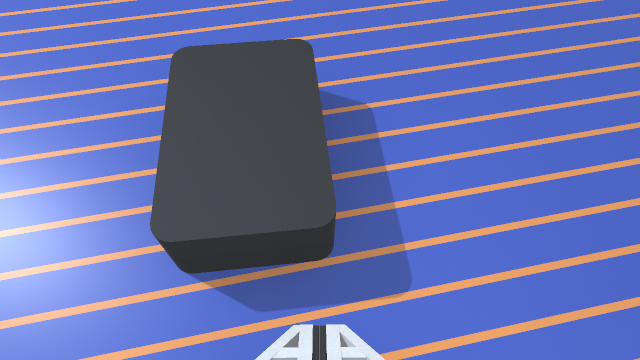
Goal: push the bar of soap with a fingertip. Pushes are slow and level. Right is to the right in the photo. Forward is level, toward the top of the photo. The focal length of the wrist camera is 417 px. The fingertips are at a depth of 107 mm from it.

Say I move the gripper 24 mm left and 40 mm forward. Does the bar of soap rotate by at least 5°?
Yes
